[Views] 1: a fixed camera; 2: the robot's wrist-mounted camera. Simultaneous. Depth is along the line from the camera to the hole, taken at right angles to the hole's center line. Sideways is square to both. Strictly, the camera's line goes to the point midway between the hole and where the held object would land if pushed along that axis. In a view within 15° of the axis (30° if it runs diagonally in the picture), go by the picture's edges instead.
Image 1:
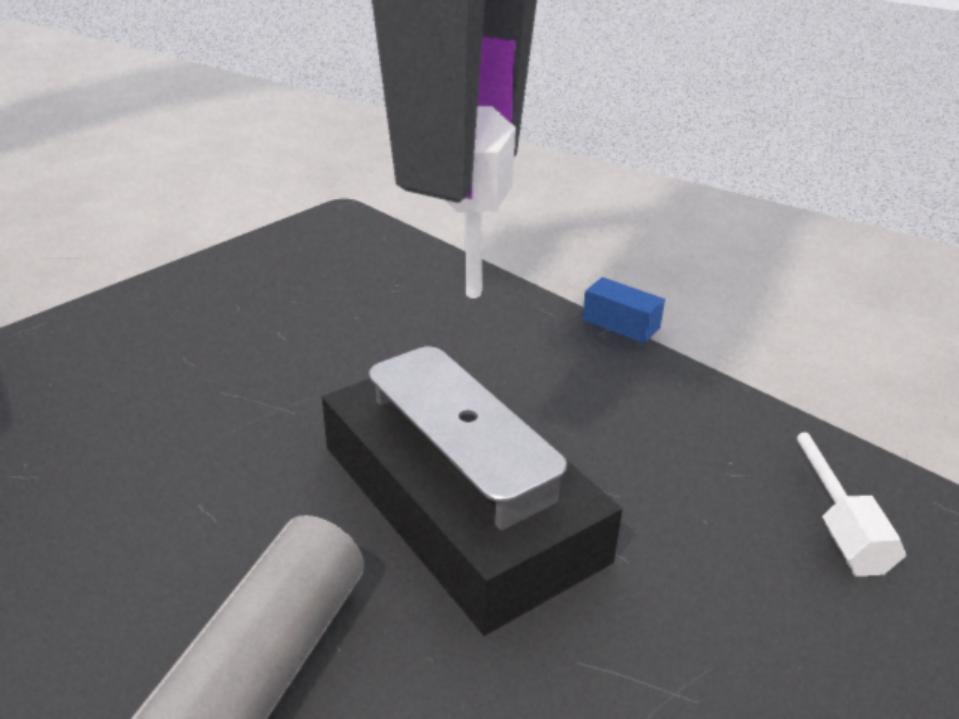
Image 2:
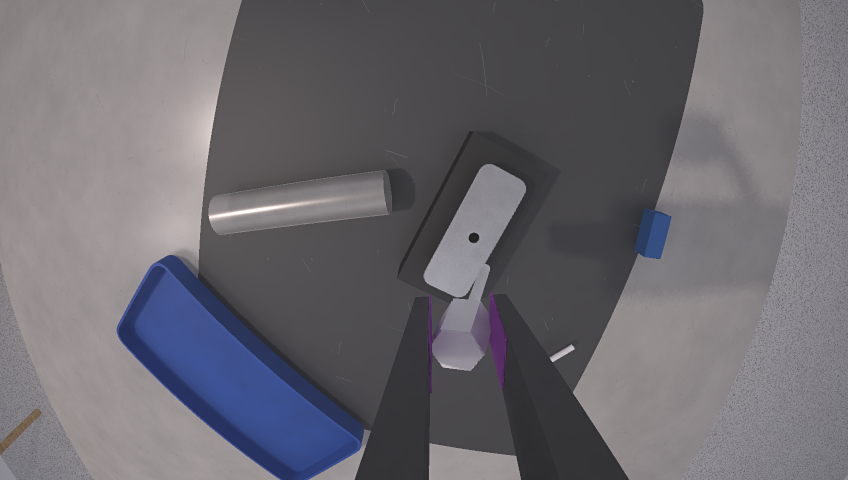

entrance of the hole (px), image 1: [468, 416]
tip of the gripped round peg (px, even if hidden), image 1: [473, 293]
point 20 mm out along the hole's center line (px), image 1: [469, 364]
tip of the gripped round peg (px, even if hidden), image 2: [485, 267]
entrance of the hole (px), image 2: [473, 238]
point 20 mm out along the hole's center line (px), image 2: [477, 249]
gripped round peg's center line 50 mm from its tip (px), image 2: [461, 336]
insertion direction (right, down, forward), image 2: [0.02, -0.29, 0.96]
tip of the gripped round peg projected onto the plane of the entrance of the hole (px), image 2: [475, 238]
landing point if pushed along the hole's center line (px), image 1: [470, 415]
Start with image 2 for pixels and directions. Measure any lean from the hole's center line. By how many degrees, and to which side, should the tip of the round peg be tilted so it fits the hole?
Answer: 18° to the left
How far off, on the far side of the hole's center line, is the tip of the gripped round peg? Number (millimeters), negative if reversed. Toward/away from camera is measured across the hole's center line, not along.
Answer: 0.7
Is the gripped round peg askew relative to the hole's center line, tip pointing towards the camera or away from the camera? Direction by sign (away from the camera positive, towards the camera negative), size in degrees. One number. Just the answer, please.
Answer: -1
